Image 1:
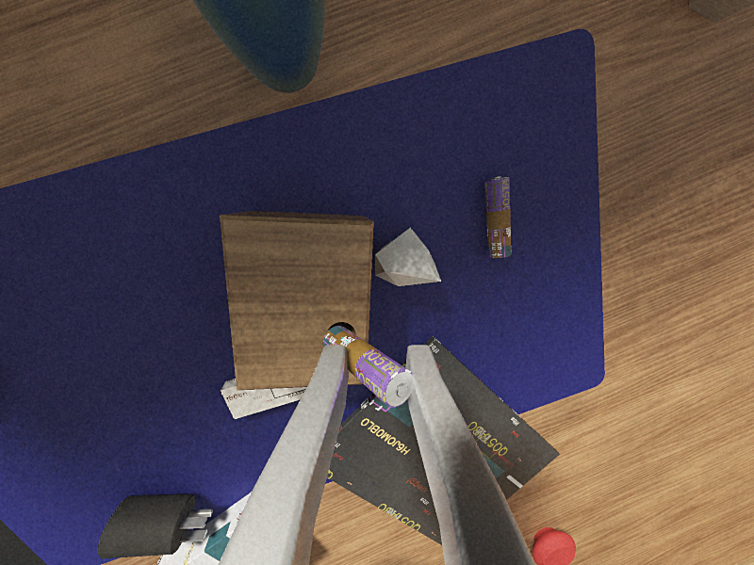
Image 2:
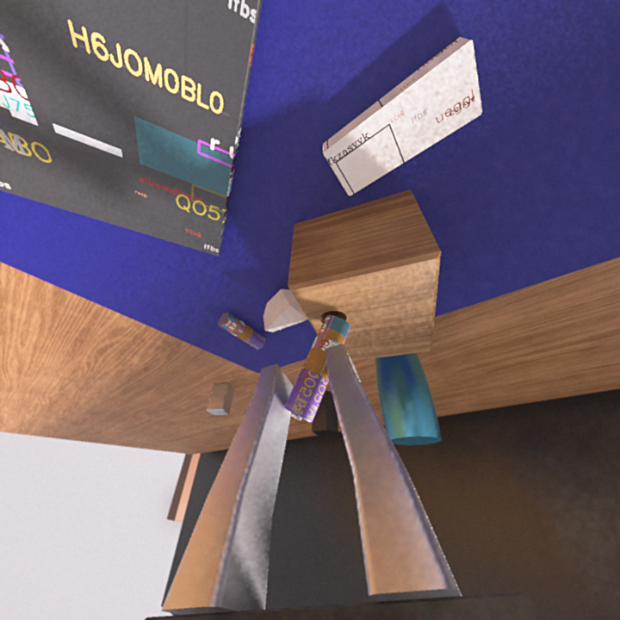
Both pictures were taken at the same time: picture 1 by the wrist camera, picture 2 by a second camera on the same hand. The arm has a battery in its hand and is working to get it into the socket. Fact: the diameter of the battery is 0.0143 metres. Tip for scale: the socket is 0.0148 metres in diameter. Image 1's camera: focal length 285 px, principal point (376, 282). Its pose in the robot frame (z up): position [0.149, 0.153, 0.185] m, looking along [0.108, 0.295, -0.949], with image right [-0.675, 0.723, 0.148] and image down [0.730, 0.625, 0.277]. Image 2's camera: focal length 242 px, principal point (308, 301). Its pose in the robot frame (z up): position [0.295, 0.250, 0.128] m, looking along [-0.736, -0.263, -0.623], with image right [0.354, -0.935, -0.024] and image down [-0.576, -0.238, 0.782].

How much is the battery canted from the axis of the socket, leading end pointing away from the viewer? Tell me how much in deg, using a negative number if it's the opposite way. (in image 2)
-10
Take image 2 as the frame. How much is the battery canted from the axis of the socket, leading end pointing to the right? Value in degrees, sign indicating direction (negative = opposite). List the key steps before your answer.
Leading end at (337, 322)
50 mm back along its center line: (297, 415)
If it were straight, that would be at (344, 424)
The difference has a component of 48.3 px to the left
At about 2.31 px/mm, that's 48.3 / 2.31 = 20.9 mm
Its back end leans asin(20.9 / 50) = 25° that way, so its leading end points to the right
=> 25
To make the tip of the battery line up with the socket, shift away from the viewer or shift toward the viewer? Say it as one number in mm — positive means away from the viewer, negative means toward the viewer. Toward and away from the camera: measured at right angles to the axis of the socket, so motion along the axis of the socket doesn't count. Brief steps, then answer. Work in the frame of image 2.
Image 2: leading end at (337, 322), socket at (333, 318)
Image 1: leading end at (336, 339), socket at (341, 335)
Let g be the gap along the axis, d the offset away from image 2's camera, and s the offset to the right in image 2
s ≈ 2.4 mm
In image 2 it looks 1.9 mm out along the axis: 0.82 g + 0.57 d - 0.01 s = 1.9
In image 1 it looks 1.7 mm out along the axis: 0.45 g - 0.86 d - 0.26 s = 1.7
Solving: g = 3.1 mm, d = -1.1 mm
=> 1.1
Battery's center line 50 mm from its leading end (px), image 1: (400, 389)
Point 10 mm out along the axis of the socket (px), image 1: (341, 345)
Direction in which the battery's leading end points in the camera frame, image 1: [-0.57, -0.19, 0.80]
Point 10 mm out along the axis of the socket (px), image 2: (334, 334)
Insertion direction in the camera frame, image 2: [0.02, -0.78, 0.62]
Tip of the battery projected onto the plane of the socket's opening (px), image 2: (337, 317)
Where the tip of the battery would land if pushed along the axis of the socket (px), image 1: (335, 336)
